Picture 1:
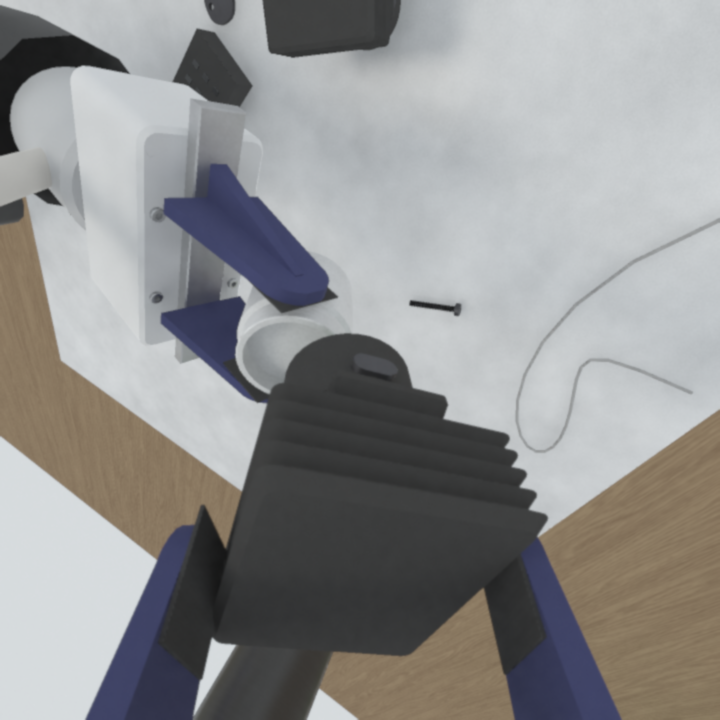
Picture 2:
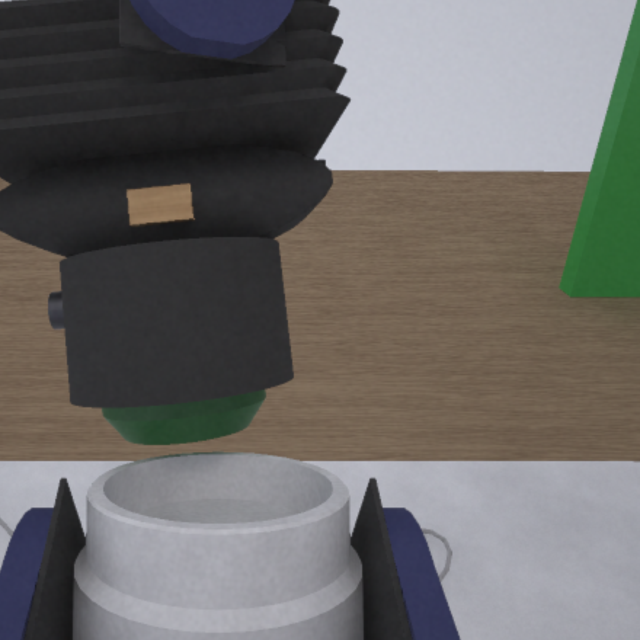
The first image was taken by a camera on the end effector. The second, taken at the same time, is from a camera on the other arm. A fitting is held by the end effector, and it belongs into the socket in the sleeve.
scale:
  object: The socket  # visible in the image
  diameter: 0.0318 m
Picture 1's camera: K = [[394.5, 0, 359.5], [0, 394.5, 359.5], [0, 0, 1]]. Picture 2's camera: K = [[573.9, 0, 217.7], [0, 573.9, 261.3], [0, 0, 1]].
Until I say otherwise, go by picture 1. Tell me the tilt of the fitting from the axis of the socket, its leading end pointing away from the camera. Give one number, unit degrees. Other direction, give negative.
+6
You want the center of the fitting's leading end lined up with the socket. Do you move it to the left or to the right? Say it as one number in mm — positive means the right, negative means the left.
-18
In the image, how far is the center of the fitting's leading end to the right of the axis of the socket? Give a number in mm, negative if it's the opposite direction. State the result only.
+18
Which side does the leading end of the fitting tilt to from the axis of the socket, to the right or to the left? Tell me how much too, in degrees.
Left, 1°
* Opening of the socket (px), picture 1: [292, 362]
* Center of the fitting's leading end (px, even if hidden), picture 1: [347, 371]
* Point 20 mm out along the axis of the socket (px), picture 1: [284, 409]
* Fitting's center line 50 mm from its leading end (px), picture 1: [353, 514]
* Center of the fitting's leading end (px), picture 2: [187, 429]
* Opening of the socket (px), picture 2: [218, 482]
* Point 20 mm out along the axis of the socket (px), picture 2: [218, 338]
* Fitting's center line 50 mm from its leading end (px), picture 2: [160, 144]
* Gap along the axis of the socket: 4 mm
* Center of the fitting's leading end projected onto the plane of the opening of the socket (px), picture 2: [187, 453]
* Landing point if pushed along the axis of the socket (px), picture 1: [347, 363]
